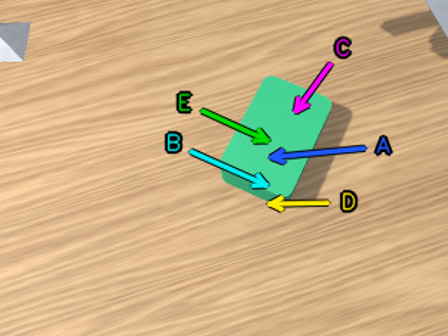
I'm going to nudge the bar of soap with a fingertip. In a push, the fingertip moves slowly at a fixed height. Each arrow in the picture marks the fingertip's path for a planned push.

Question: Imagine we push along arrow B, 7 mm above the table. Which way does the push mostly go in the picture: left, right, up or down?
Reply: right

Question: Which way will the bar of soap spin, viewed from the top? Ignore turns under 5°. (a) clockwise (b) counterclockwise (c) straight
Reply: b
